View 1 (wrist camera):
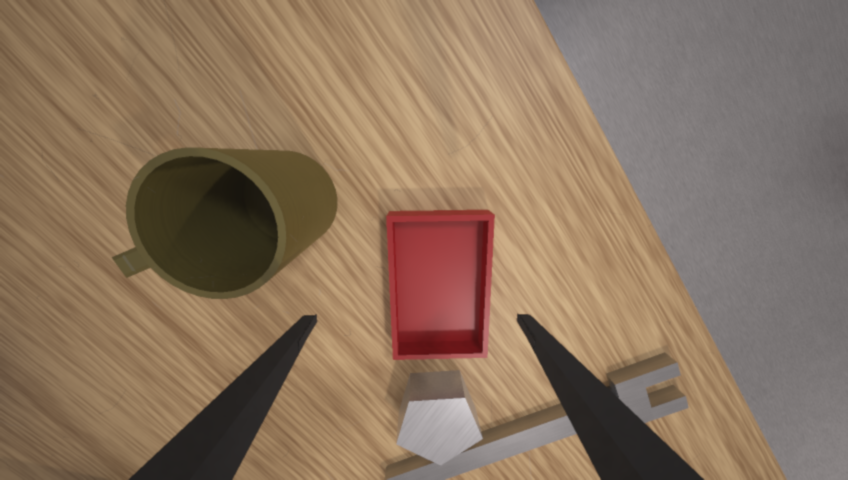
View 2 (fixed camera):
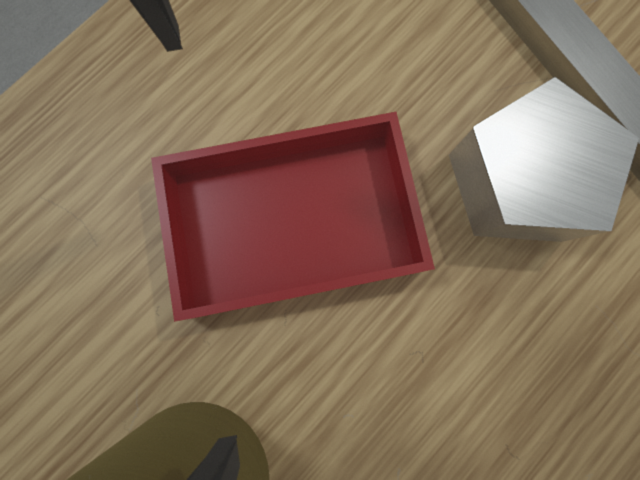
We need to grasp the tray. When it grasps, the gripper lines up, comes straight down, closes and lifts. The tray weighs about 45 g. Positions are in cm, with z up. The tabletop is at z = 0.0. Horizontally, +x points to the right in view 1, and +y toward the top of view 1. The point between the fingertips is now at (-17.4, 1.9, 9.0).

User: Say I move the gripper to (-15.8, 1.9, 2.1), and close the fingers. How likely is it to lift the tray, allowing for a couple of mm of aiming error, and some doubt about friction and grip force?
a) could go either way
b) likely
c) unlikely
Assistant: a

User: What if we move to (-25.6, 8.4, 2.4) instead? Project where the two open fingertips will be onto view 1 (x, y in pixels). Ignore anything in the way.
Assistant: (210, 173) and (364, 174)

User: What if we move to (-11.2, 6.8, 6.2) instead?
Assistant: (444, 208) and (623, 208)

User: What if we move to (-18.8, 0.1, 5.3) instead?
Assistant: (316, 313) and (473, 313)
